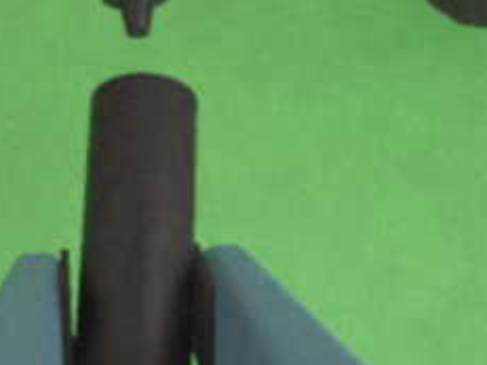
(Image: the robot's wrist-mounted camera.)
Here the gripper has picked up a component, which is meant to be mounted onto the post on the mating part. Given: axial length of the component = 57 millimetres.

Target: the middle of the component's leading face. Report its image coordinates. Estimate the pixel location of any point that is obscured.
(143, 101)

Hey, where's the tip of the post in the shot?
(138, 33)

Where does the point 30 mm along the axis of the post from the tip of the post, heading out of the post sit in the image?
(148, 204)

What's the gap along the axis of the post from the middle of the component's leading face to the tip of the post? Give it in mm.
11.6 mm

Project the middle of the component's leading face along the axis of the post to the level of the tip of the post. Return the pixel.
(140, 37)

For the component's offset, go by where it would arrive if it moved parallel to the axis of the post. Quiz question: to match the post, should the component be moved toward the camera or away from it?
Toward it

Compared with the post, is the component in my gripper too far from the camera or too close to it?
It's too far from the camera.

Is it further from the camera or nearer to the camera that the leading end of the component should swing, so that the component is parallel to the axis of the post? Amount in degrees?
11 deg nearer

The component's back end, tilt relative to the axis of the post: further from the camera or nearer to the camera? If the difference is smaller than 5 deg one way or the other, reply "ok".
Nearer
